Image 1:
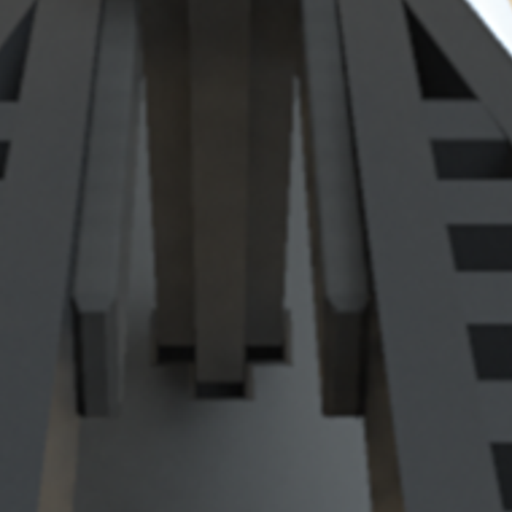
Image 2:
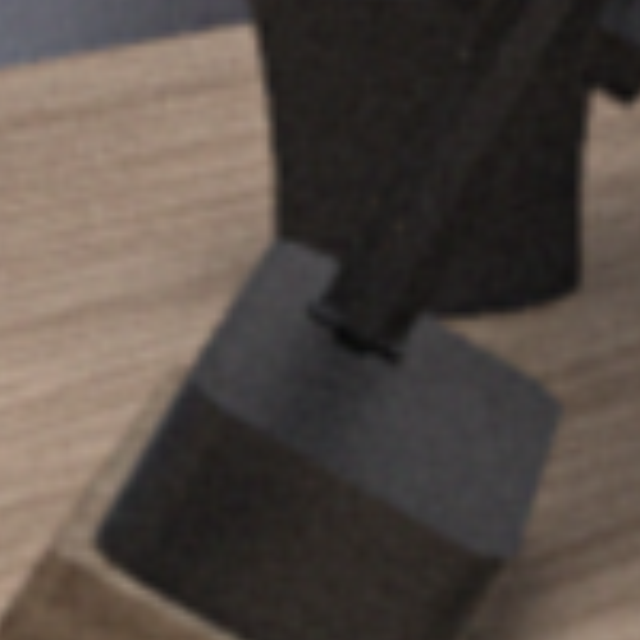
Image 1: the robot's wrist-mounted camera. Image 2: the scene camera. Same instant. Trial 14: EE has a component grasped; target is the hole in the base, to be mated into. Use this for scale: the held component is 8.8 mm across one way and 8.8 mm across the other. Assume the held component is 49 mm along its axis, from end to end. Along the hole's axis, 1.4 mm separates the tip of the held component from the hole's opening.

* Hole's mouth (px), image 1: (220, 336)
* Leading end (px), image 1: (220, 326)
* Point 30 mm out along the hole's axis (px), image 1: (220, 92)
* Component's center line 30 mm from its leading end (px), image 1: (219, 77)
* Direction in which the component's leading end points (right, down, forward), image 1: [0.02, 0.65, 0.76]
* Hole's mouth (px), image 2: (353, 335)
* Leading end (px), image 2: (361, 323)
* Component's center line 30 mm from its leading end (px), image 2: (522, 49)
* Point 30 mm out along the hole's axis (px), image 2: (514, 61)
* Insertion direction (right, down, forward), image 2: [-0.51, 0.85, 0.12]
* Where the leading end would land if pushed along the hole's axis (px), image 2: (353, 335)
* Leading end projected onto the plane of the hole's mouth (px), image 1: (220, 335)
